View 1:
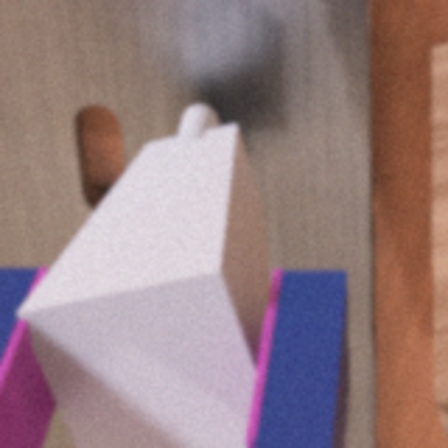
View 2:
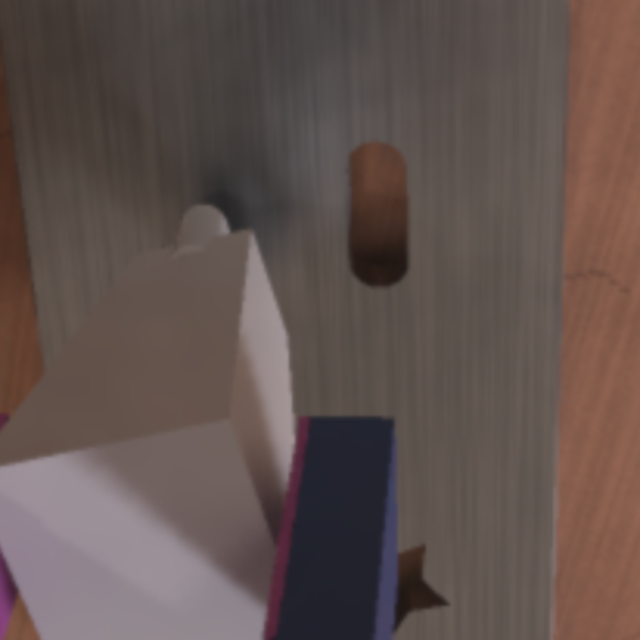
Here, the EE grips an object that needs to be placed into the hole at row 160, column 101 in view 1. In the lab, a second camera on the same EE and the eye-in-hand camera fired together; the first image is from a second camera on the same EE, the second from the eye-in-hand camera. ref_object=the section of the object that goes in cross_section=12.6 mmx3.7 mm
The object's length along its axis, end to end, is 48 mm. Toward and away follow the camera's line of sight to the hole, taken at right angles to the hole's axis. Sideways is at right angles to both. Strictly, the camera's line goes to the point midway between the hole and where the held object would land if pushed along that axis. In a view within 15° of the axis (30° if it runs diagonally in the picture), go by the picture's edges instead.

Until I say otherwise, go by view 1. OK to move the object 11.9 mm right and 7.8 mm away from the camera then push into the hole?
No. That move goes the wrong way. Turn the object 14° clockwise, as seen from its back end. Shift the object 11.9 mm left and 7.8 mm away from the camera. Then slide it straight in.

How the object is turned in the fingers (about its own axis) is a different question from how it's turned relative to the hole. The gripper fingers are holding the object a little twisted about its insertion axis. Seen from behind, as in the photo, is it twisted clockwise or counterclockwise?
Counterclockwise

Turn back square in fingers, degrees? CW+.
+14°

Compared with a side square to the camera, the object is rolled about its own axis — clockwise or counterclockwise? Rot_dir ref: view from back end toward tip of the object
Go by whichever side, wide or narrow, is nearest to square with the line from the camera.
counterclockwise

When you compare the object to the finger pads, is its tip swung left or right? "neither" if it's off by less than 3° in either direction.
neither
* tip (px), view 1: (212, 152)
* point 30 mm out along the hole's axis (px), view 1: (52, 287)
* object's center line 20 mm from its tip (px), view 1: (191, 234)
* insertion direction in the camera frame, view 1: [-0.01, -0.56, 0.83]
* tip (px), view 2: (220, 265)
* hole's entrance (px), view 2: (377, 216)
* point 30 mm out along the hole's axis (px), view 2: (356, 376)
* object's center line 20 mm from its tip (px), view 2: (192, 372)
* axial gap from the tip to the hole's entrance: 4.0 mm
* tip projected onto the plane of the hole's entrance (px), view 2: (225, 246)
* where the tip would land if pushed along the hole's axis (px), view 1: (216, 137)
